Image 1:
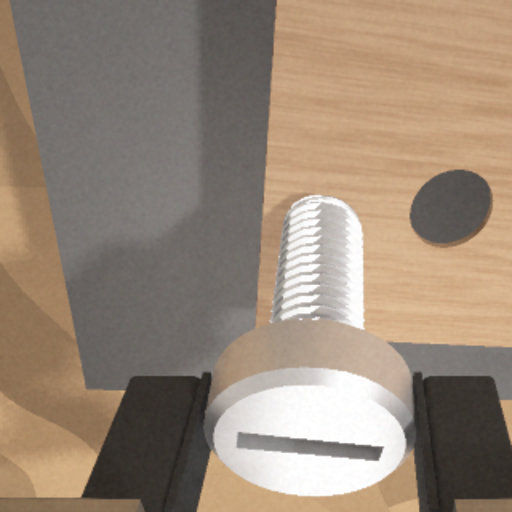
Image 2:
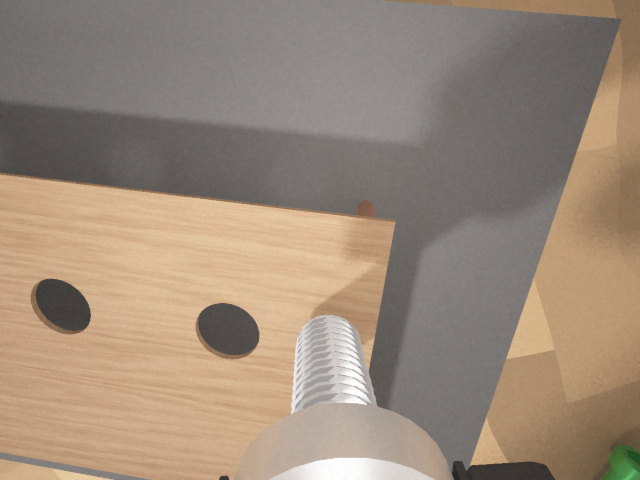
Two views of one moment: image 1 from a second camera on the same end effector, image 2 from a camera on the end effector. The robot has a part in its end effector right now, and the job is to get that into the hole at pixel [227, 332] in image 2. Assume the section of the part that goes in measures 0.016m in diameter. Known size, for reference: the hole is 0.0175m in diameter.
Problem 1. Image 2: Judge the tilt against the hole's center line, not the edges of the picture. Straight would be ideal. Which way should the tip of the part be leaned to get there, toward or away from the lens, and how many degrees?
Toward the lens, 8°

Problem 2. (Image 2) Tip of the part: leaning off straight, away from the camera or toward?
Away

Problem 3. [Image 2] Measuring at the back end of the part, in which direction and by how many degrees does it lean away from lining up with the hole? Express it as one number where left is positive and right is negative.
-5°

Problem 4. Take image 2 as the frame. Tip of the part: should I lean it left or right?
Right.

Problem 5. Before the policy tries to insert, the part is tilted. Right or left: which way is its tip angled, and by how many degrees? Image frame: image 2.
Left, 5 degrees

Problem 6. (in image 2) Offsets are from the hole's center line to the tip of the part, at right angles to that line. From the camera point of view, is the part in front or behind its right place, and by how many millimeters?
In front, 10 mm

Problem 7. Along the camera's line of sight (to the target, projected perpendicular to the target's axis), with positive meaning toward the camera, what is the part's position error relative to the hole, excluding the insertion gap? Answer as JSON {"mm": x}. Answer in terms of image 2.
{"mm": 10}

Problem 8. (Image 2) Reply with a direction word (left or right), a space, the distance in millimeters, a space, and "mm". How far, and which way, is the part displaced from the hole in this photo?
right 25 mm

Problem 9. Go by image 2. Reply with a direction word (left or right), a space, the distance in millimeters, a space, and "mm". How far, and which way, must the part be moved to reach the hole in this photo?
left 25 mm

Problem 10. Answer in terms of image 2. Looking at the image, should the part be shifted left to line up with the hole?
Yes
